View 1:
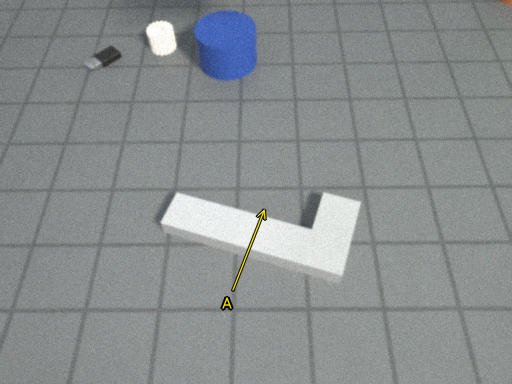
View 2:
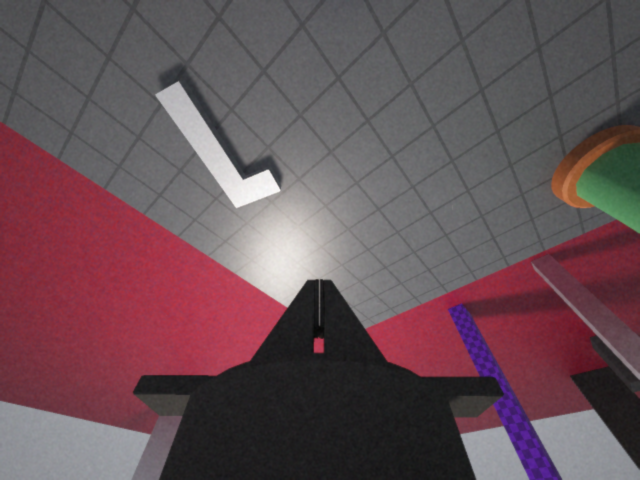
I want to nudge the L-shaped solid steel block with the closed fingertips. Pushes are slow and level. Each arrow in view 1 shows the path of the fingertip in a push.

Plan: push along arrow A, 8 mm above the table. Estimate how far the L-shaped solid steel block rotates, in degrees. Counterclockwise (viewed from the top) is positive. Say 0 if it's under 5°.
-31
